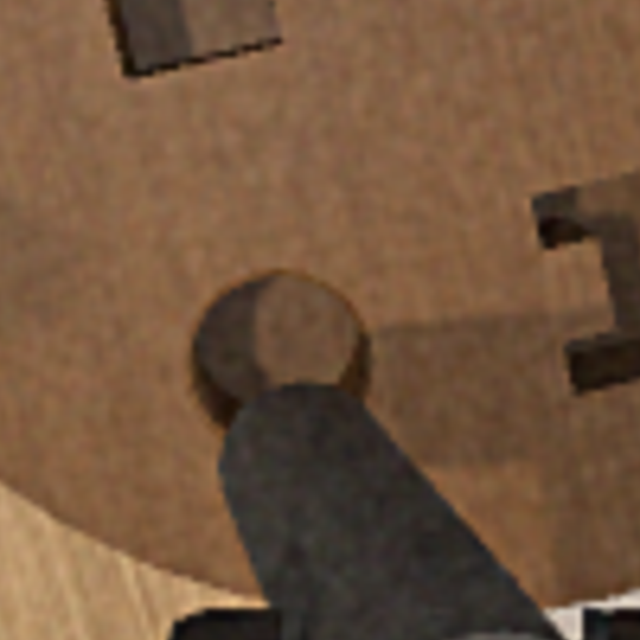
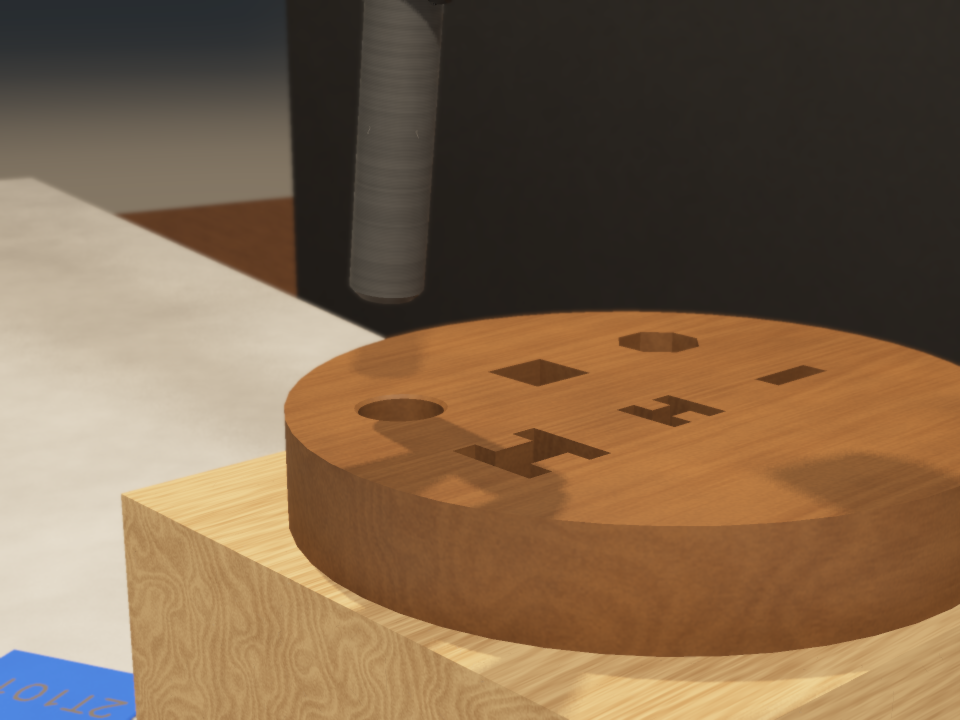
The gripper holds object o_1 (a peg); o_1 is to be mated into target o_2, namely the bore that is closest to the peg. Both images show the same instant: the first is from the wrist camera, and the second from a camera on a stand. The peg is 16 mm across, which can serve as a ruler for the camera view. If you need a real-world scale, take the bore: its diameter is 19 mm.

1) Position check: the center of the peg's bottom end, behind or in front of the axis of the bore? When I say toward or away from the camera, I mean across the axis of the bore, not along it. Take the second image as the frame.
In front
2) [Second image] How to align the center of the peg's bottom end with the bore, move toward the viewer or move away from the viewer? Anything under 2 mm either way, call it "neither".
Away
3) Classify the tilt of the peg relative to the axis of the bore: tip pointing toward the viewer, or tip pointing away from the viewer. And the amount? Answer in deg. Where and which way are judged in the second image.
Away, 5.0 deg
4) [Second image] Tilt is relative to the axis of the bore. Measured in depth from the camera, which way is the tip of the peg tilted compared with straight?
Away from the camera
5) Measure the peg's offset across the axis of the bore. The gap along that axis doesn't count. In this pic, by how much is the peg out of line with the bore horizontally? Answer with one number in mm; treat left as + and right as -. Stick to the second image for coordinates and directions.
+2.7 mm
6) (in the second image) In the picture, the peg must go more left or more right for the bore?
More right
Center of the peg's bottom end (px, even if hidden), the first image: (300, 460)
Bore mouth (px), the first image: (277, 364)
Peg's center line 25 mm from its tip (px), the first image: (341, 526)
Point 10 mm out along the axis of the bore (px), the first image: (278, 384)
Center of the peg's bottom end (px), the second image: (386, 295)
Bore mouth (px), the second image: (400, 407)
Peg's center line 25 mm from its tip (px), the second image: (393, 181)
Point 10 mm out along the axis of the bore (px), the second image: (400, 363)
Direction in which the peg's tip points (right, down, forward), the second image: [-0.08, 0.94, 0.34]
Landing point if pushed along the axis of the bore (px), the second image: (388, 412)
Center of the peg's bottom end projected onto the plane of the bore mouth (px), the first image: (296, 399)
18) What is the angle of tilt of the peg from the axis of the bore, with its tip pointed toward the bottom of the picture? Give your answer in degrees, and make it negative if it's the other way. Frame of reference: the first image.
+2.0
